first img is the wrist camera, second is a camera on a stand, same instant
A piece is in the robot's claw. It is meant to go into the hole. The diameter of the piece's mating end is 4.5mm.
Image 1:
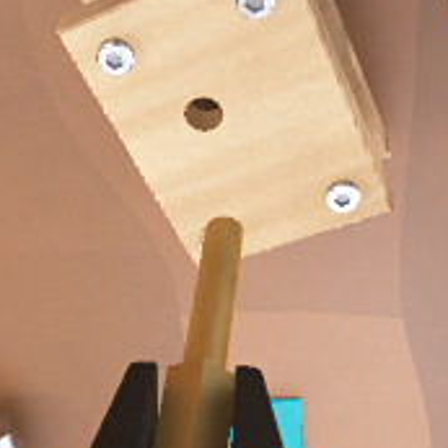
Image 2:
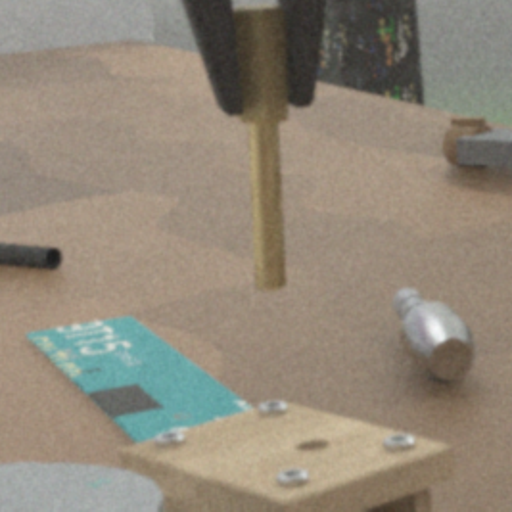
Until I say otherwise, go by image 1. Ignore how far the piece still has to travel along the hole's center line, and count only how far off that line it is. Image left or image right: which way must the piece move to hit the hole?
Image left
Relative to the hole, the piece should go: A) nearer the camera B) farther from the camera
B
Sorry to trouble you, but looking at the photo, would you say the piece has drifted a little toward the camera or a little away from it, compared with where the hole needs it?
toward
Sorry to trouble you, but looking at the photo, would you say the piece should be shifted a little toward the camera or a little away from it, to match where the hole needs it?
away
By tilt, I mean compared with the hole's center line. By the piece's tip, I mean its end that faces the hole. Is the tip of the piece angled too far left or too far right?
Too far right
